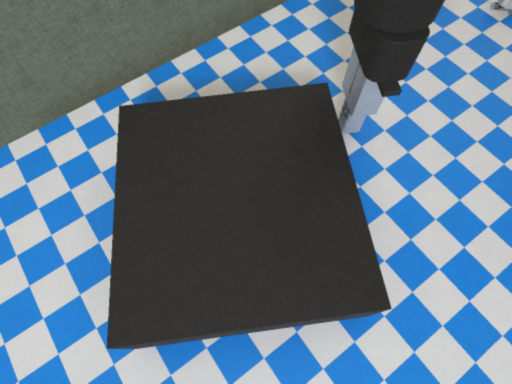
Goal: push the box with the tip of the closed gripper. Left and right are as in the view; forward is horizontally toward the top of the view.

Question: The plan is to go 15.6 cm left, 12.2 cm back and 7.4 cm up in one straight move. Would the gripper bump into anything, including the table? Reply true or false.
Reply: true
